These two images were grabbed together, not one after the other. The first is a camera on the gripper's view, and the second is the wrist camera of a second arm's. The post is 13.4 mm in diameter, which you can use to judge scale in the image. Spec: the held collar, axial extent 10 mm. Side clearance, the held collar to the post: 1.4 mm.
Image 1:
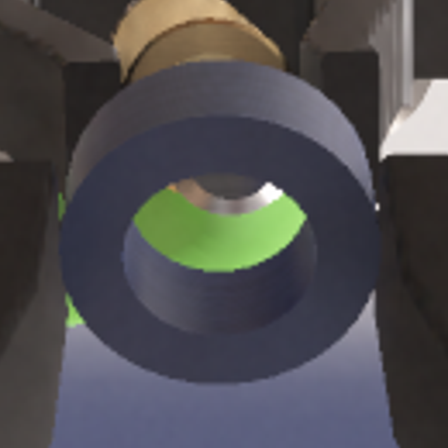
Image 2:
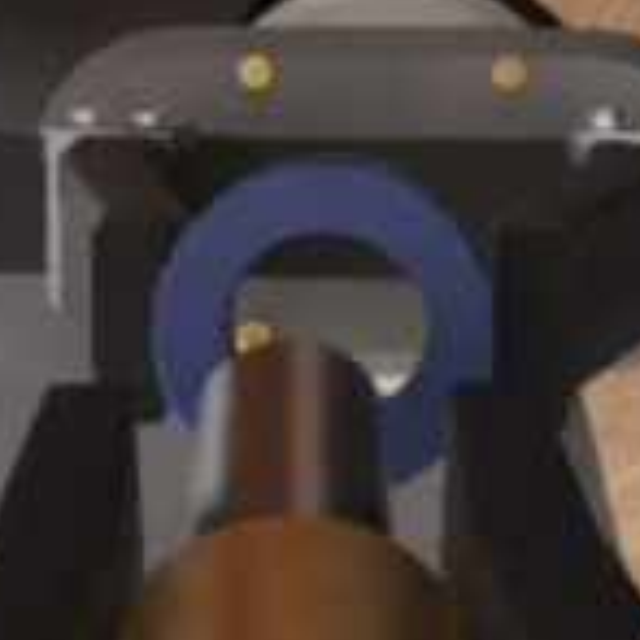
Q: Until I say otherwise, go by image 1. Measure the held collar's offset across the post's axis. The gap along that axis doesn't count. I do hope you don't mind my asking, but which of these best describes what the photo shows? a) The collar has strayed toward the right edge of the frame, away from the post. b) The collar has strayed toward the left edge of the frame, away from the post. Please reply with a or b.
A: b

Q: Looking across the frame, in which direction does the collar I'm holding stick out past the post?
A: To the left.

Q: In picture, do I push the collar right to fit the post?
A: Yes

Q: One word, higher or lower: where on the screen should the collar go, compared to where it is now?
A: higher

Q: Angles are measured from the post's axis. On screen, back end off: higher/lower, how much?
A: Lower, 20°

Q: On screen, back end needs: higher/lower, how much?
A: Higher, 20°

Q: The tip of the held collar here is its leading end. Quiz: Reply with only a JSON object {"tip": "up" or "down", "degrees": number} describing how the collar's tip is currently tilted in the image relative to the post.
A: {"tip": "up", "degrees": 20}

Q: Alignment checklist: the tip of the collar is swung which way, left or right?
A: right

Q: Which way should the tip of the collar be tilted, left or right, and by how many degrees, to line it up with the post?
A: Left, 4 degrees

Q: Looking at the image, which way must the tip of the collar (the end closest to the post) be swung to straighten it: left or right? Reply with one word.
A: left
